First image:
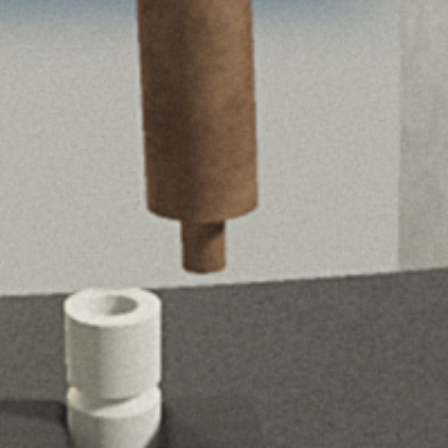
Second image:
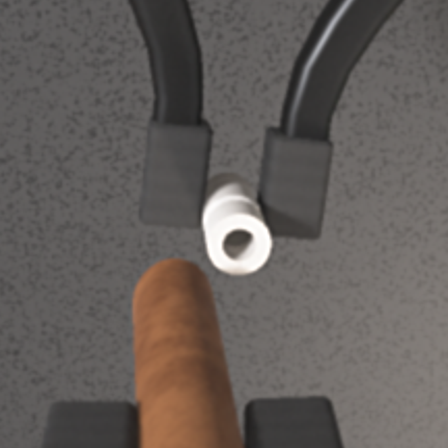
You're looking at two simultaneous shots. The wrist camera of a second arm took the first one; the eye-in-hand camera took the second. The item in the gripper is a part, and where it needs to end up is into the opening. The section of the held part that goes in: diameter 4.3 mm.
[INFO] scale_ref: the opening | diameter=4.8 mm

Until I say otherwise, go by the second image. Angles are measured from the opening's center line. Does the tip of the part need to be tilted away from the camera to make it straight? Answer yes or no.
yes

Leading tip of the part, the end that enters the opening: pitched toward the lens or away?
Toward the lens

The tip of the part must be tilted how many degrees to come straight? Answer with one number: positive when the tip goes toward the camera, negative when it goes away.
-4.8°

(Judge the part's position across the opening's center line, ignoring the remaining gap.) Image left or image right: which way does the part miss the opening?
Image left

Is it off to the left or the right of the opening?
left

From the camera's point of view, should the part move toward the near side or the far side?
Toward the near side.

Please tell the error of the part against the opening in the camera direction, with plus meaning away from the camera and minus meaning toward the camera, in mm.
+3.3 mm

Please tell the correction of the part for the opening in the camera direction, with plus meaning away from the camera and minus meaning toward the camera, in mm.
-3.3 mm
